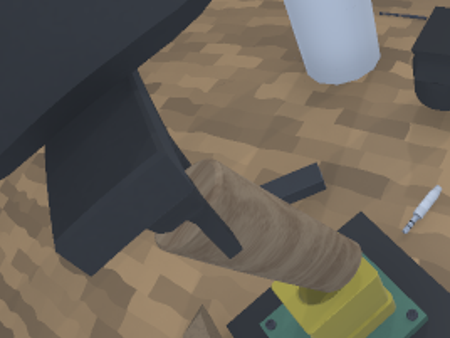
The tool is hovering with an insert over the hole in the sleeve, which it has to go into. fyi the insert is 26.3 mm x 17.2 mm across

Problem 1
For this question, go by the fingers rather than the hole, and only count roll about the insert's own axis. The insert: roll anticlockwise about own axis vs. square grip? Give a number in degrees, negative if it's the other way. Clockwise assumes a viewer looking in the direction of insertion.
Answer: 2
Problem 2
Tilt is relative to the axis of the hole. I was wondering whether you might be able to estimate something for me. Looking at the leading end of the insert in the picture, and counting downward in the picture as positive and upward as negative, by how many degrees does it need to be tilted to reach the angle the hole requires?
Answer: +16°
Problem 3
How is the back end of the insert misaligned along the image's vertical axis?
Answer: Tilted down
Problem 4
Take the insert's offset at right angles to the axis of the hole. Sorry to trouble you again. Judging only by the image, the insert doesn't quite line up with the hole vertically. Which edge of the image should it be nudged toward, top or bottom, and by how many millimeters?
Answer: Bottom, 4.7 mm
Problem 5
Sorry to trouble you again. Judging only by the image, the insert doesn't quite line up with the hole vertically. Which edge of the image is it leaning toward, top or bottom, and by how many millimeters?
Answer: Top, 4.7 mm
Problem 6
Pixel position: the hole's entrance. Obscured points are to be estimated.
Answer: (322, 280)
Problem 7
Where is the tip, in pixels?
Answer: (339, 266)
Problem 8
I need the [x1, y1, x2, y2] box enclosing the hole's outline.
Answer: [297, 257, 347, 303]
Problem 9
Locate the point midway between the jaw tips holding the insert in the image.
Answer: (214, 215)
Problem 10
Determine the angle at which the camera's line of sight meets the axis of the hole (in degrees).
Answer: 28°
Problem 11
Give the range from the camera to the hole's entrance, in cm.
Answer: 18.8 cm
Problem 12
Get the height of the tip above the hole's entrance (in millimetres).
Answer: 4.1 mm
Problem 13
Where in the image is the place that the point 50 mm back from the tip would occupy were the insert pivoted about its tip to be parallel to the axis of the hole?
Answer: (303, 204)
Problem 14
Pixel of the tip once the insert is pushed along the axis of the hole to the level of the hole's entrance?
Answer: (341, 270)
